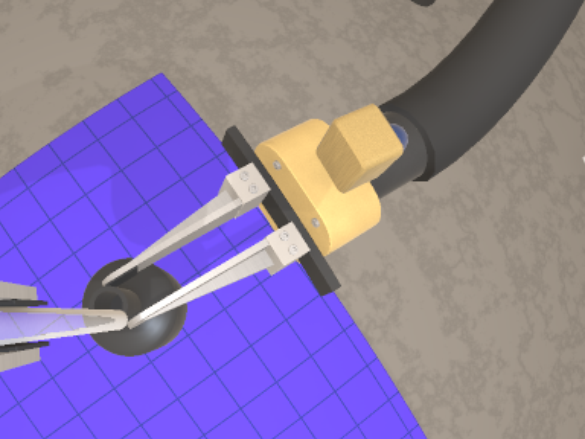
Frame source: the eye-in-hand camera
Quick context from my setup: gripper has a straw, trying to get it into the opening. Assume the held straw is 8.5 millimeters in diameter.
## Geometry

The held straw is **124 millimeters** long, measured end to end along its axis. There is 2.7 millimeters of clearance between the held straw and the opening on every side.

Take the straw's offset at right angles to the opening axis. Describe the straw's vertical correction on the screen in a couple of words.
Move it up
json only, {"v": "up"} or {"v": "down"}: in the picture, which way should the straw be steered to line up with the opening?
{"v": "up"}
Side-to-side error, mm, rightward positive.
8.8 mm
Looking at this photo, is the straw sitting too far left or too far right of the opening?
It's sitting too far right.
